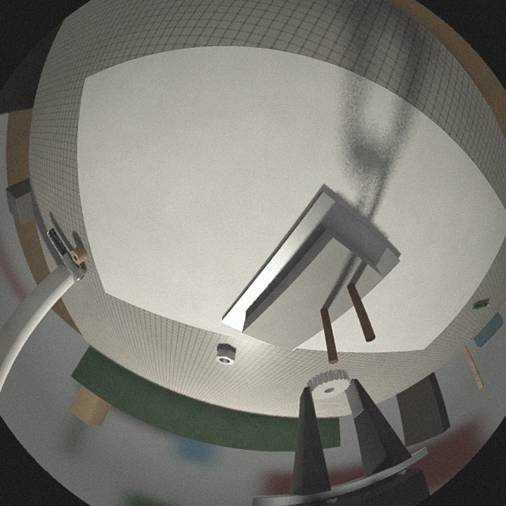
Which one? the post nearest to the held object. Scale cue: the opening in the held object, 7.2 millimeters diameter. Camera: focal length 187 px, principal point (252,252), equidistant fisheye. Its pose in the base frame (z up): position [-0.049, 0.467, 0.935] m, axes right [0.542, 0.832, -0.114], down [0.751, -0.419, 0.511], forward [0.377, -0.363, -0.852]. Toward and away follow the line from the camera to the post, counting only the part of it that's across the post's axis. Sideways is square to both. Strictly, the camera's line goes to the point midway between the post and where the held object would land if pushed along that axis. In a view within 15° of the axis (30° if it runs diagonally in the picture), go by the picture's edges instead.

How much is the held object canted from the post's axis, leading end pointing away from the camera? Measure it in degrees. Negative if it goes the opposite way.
7.7

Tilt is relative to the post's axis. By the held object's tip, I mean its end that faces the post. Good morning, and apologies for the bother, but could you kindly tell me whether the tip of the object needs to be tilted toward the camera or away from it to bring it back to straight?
Toward

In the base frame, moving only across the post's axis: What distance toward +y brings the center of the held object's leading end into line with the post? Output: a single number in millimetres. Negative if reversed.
5.9

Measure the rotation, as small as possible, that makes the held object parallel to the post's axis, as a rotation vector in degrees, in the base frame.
[10, 6, 0]

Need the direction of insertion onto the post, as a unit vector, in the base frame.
[0.00, 0.00, -1.00]

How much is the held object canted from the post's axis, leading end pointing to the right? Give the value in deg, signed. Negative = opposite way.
-8.5

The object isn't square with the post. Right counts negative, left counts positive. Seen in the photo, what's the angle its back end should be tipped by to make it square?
8.5°

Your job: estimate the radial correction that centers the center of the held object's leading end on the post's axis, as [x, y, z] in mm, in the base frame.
[2.4, 5.9, 0.0]

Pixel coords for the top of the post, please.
(333,362)

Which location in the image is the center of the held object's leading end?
(326,381)

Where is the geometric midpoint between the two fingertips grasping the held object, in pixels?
(328,388)

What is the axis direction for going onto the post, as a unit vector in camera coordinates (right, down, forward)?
[0.11, -0.51, 0.85]

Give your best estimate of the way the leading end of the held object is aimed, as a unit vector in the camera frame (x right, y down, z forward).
[0.02, -0.35, 0.93]

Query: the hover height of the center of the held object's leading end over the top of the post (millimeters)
14.3 mm

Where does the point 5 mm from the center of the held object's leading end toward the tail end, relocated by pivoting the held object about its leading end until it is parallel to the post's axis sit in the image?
(327,387)

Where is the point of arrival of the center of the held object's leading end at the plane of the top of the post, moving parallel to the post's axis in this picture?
(324,363)

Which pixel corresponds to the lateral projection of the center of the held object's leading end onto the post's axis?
(336,379)
